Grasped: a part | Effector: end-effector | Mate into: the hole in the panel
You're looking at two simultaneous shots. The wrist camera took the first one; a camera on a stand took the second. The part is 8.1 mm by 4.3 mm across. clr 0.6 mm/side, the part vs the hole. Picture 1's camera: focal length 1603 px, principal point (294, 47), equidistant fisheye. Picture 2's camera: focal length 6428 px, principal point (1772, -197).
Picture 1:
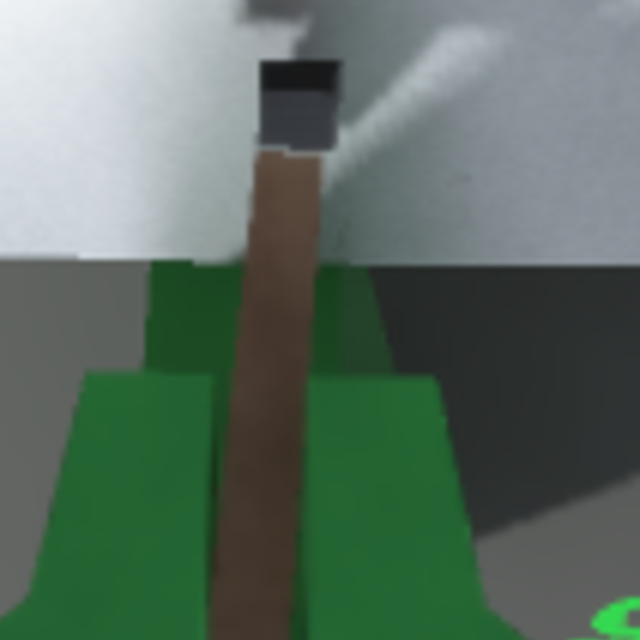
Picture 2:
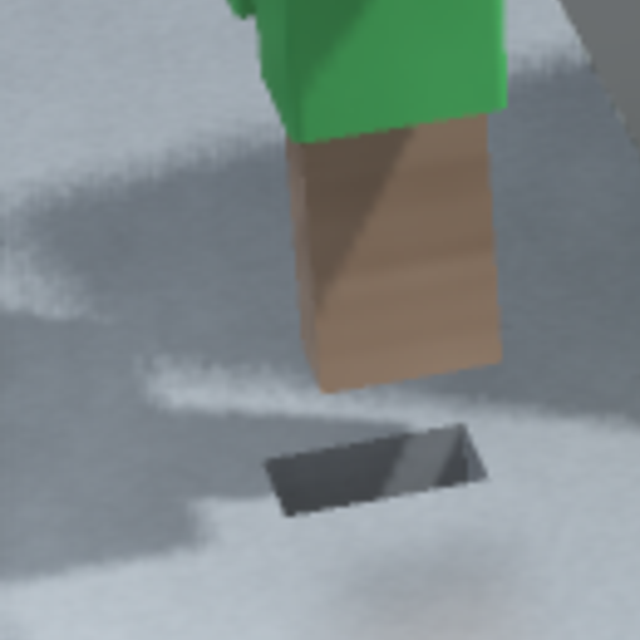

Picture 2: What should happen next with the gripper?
Tilt the part's back end 4° to the far side, pivoting on its leading end. Shift the part 1.6 mm left. Then guide it straight in.
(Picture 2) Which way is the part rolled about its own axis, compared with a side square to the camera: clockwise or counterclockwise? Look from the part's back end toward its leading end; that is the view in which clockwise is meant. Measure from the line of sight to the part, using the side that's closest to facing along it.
Counterclockwise
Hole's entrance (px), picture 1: (298, 106)
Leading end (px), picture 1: (288, 191)
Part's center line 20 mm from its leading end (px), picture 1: (265, 463)
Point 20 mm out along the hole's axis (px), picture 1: (298, 363)
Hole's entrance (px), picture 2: (375, 469)
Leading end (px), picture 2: (402, 354)
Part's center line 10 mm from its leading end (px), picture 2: (388, 163)
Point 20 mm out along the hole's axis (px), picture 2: (342, 77)
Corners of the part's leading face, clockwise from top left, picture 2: (302, 345), (480, 313), (502, 362), (321, 395)
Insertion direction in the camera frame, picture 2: [-0.02, 0.91, 0.42]
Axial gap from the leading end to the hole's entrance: 6.0 mm
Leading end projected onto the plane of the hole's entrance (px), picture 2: (411, 470)
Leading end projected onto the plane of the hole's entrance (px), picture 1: (288, 120)
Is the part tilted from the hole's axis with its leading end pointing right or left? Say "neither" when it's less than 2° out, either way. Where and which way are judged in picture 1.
Right
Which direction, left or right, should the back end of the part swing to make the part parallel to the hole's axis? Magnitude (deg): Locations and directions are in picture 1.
4° right
